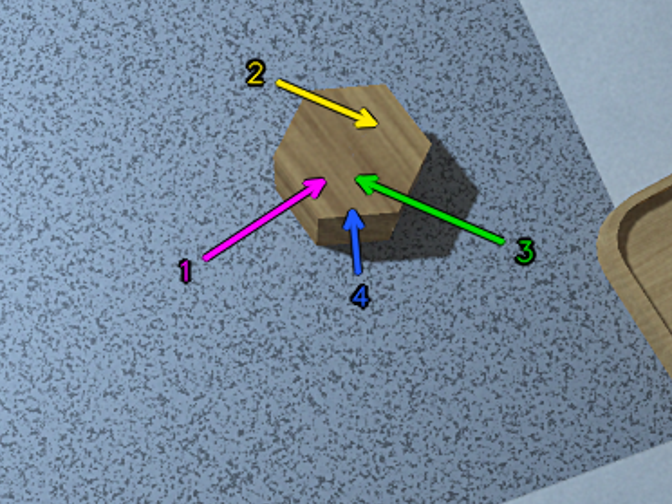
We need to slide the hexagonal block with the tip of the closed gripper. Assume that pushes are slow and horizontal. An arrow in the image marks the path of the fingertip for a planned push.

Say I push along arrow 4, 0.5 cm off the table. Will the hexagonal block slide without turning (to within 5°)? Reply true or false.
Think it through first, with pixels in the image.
The push goes from (358, 272) to (352, 212).
In the image, it goes mostly up.
The center of mass is at (349, 167). Projected to the push's height, it's at (347, 178).
The push's line passes through the center of mass.
Pushing up, through the center of mass, slides it with almost no turn.
Answer: true
